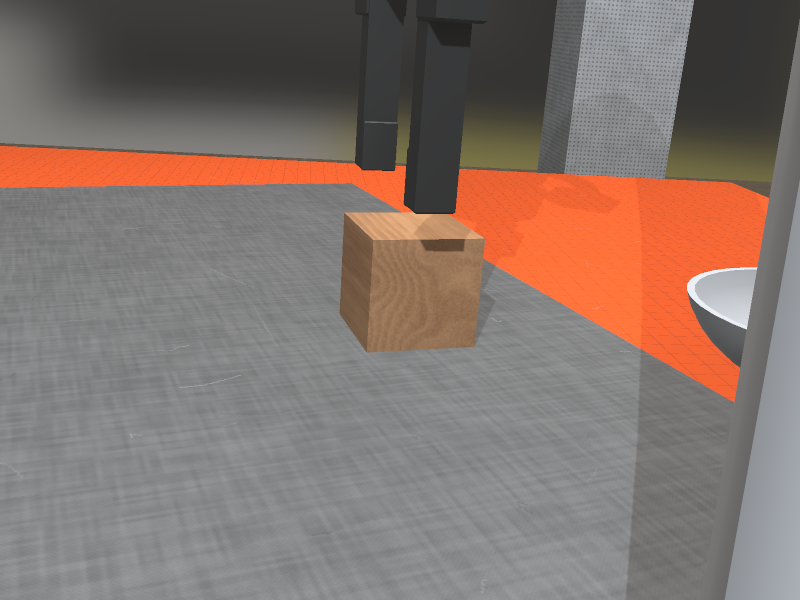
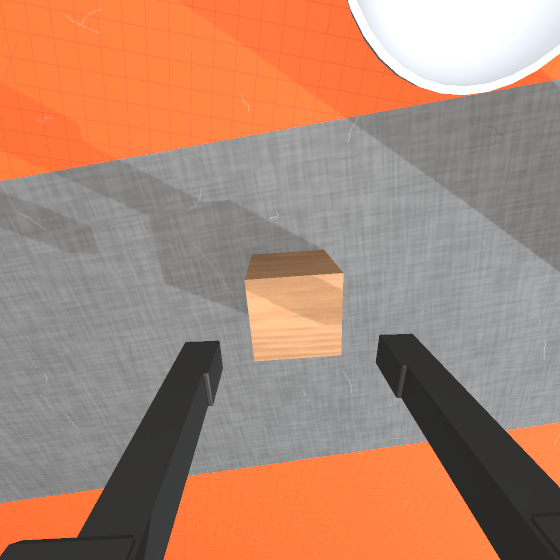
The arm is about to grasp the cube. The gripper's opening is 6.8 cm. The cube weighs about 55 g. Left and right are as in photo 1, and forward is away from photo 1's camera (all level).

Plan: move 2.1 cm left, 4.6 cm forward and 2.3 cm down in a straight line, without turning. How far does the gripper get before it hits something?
About 3.9 cm
